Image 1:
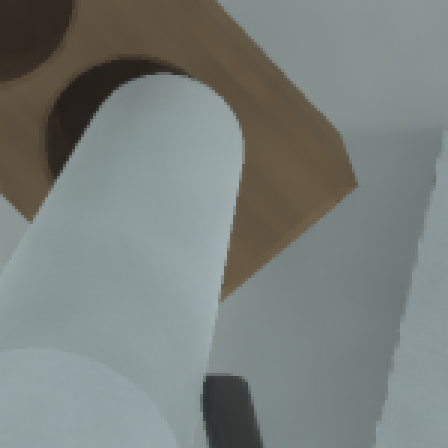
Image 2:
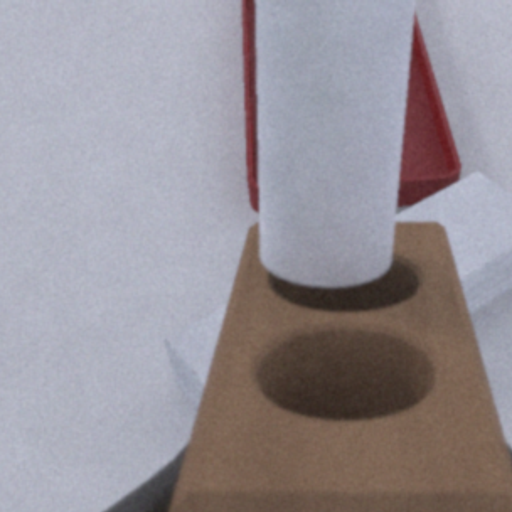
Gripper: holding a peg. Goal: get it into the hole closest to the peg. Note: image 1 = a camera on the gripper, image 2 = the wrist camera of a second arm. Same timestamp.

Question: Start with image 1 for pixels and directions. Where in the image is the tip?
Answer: x=164, y=151
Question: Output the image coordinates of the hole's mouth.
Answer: x=129, y=144
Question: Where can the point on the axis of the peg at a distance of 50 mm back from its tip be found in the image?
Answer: x=127, y=251
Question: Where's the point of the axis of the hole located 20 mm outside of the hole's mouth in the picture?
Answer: x=123, y=179
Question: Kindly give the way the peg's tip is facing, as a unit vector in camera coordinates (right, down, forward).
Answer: [0.20, -0.40, 0.89]
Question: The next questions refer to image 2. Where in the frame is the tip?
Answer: x=325, y=255
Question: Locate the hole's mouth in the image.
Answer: x=346, y=276
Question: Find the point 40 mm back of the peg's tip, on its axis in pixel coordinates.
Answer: x=333, y=37
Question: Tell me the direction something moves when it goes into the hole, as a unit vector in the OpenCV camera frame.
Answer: [0.01, 0.83, 0.55]
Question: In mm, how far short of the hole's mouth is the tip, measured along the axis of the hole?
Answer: 3 mm
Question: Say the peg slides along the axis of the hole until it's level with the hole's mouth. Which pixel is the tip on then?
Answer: x=326, y=267
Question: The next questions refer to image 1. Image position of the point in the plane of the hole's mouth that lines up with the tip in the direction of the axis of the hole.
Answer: x=164, y=147
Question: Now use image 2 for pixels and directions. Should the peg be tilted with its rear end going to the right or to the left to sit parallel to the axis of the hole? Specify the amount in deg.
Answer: left, 3°
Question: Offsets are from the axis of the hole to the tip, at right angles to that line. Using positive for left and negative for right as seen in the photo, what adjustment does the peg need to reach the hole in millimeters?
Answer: -4 mm
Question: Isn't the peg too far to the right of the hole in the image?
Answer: No
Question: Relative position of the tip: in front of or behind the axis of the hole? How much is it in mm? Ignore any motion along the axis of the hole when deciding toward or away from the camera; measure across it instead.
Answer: behind, 4 mm
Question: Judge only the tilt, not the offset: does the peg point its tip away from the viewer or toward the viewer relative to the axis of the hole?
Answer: away
